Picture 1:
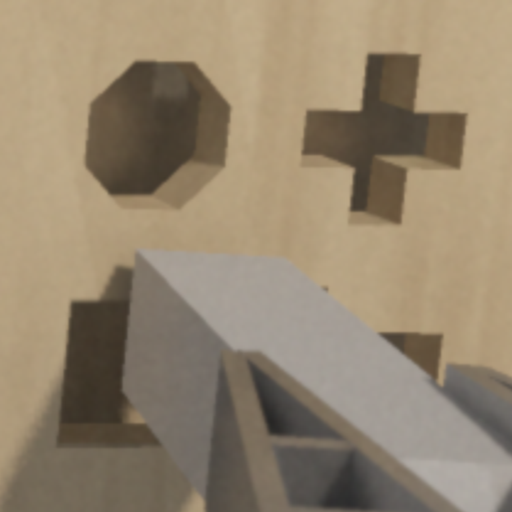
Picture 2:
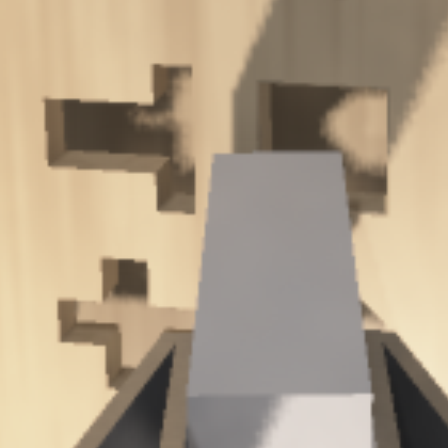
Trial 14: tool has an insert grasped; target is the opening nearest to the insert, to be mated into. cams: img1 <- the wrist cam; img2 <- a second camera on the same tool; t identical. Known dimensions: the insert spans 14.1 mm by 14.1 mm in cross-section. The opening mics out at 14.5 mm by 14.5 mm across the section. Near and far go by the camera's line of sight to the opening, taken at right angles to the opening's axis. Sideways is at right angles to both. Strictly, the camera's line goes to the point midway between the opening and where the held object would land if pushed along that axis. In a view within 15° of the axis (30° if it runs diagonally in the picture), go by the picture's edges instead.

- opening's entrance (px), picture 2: (322, 149)

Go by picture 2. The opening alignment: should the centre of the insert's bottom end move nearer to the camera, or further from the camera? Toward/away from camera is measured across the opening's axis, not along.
nearer

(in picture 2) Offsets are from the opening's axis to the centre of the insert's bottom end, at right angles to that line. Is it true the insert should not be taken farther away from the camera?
Yes
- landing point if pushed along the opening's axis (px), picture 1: (181, 311)
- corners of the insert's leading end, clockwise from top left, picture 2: (213, 153), (341, 151), (340, 270), (215, 271)
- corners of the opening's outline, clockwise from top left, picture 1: (72, 301), (210, 302), (195, 443), (58, 444)
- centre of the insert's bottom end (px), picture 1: (202, 324)

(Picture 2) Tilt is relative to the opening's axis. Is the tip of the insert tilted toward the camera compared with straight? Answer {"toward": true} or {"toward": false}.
{"toward": false}
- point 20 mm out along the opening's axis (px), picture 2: (286, 211)
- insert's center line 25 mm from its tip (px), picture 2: (278, 303)
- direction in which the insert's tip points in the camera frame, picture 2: [-0.01, -0.30, 0.95]
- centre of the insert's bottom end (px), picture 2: (277, 212)
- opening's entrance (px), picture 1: (134, 373)
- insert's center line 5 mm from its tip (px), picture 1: (216, 339)
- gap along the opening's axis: 4.3 mm

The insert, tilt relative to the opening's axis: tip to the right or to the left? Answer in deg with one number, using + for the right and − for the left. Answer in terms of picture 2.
-11

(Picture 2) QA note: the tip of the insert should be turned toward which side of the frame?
Right
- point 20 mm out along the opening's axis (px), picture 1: (234, 442)
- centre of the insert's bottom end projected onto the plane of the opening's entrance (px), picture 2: (285, 199)

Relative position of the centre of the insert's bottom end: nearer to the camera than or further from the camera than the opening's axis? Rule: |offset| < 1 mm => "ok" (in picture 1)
ok

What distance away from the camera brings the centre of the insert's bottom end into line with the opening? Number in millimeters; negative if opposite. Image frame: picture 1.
-0.6
